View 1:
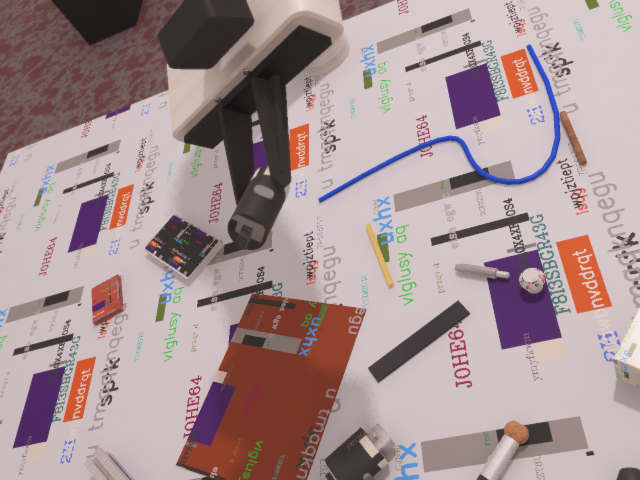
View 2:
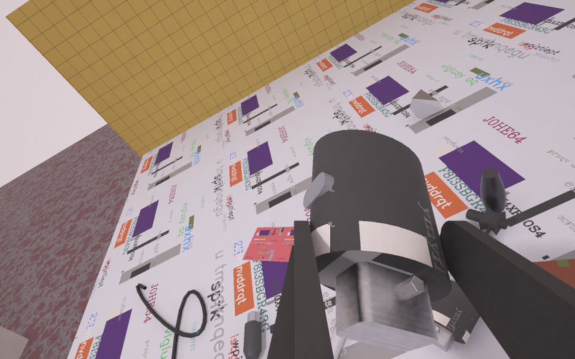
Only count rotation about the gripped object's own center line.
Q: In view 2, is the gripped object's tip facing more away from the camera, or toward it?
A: away
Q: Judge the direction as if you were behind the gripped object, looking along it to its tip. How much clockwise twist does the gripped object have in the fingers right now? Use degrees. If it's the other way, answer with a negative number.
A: 24.7
